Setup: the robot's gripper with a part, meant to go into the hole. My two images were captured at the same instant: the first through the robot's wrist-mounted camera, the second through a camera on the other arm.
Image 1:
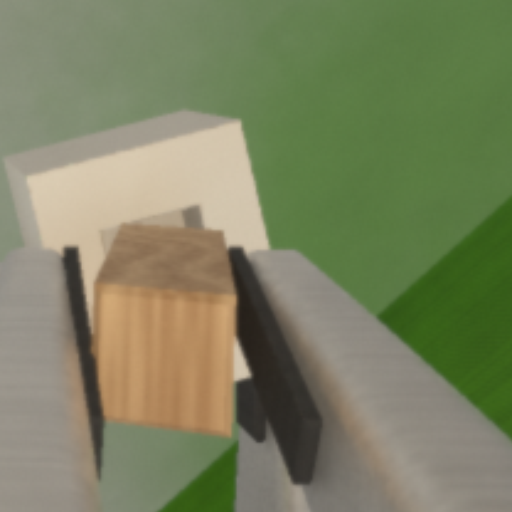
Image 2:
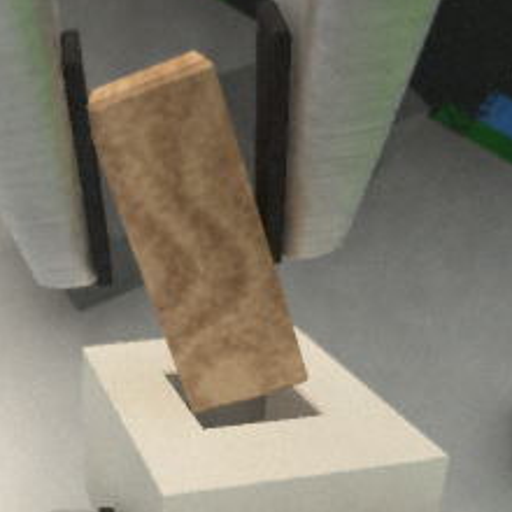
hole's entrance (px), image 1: (162, 268)
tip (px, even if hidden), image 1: (170, 274)
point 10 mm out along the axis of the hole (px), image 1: (193, 291)
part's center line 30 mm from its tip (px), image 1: (161, 357)
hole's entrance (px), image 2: (239, 391)
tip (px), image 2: (244, 375)
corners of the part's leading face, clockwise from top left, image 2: (192, 369), (283, 341), (302, 383), (200, 413)
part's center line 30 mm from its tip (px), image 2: (147, 87)
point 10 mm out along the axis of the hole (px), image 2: (246, 300)
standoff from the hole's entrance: 2 mm
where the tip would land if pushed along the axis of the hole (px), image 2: (242, 392)
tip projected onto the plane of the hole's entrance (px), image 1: (165, 270)
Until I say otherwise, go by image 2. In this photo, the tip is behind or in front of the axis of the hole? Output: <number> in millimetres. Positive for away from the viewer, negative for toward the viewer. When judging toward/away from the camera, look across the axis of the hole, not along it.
0
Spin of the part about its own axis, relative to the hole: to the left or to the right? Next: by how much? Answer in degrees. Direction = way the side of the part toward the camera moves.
left, 15.4°
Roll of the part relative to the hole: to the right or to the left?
left
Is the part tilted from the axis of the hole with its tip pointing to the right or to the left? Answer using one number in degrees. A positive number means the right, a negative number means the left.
20.1
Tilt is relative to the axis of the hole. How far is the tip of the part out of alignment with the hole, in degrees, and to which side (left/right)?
20.1 degrees, right
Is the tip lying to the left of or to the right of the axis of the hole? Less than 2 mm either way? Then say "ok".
ok
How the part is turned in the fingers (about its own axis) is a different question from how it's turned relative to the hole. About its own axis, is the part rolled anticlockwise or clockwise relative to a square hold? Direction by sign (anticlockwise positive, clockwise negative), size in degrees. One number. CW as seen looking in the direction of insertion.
-1.7
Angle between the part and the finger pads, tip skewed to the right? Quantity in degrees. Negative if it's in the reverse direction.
12.6
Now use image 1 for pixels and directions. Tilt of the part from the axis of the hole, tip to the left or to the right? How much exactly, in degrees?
right, 20.2°
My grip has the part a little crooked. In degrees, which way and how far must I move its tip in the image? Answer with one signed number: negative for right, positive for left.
20.2°
